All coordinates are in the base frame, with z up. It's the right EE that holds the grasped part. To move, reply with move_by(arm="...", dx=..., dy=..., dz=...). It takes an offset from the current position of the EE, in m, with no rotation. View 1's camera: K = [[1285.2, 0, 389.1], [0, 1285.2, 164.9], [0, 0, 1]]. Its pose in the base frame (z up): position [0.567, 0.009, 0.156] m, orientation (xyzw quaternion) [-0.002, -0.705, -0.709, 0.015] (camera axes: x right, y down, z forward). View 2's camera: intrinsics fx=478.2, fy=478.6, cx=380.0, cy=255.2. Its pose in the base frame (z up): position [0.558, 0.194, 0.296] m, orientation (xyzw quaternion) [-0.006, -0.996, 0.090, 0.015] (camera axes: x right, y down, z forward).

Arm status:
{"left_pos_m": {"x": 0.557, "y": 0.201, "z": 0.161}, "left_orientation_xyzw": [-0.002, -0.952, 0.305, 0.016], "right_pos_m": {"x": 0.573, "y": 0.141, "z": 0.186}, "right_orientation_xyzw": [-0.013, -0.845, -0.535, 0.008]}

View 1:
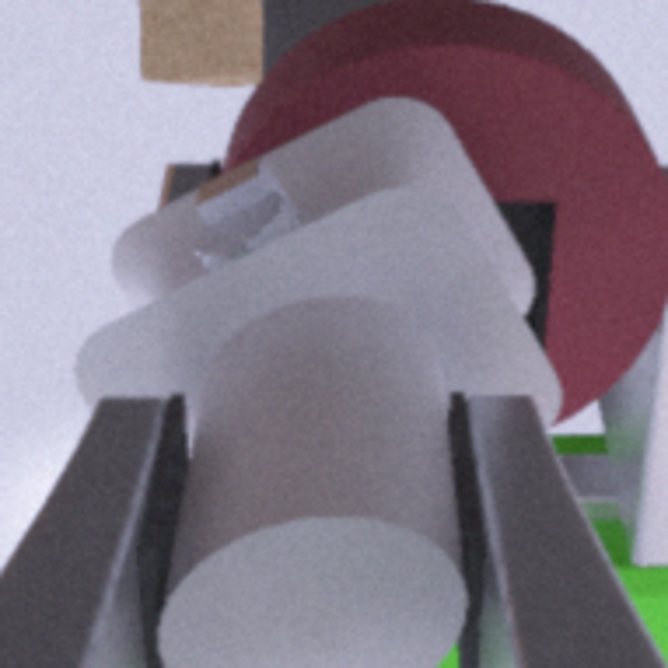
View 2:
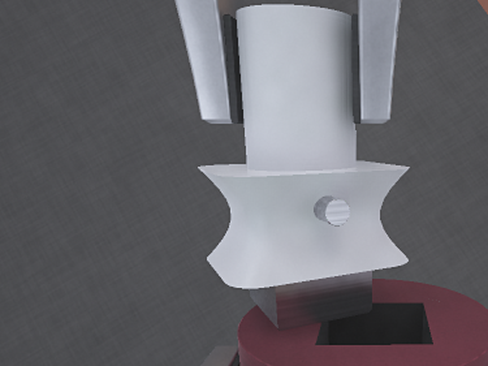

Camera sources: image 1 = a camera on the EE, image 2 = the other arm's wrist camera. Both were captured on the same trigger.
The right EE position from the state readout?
{"x": 0.573, "y": 0.141, "z": 0.186}
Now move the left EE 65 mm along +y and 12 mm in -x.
move_by(arm="left", dx=-0.012, dy=0.065, dz=0.000)
